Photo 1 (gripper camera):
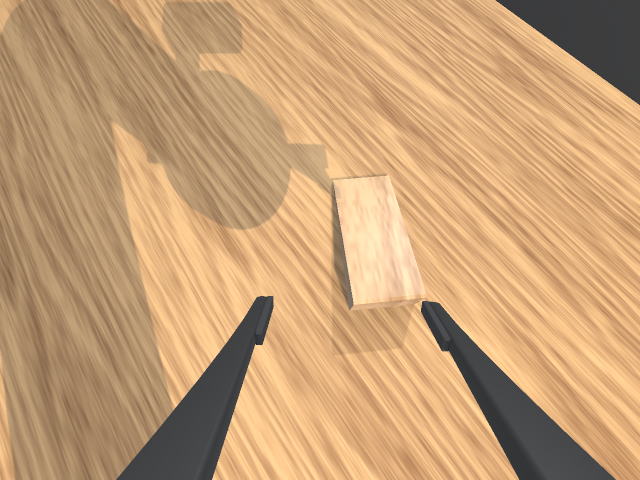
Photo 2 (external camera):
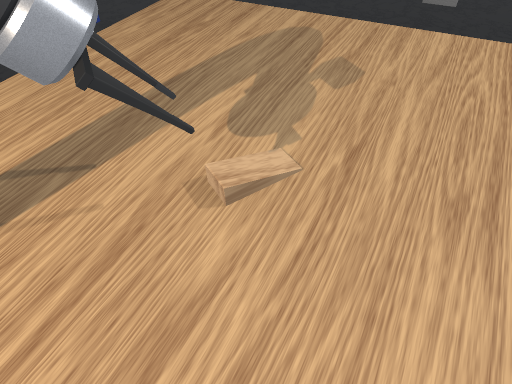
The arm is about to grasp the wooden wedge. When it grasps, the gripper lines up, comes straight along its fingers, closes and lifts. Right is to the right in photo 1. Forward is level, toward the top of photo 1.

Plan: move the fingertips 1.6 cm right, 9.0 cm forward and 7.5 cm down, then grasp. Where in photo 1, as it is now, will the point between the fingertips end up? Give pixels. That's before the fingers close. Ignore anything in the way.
(356, 189)

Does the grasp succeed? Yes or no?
No
